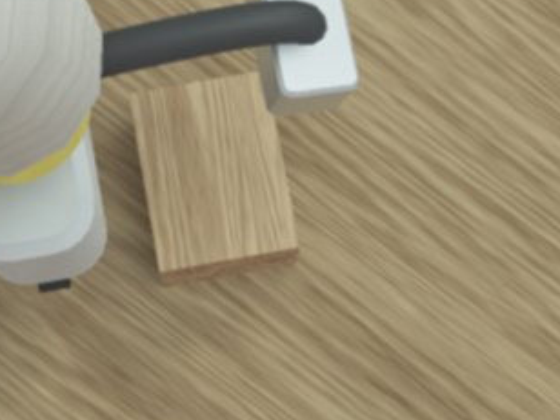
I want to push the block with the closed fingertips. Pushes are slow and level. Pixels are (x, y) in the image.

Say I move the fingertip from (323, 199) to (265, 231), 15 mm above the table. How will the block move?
It slides, and turns clockwise by about 20° (seen from above).
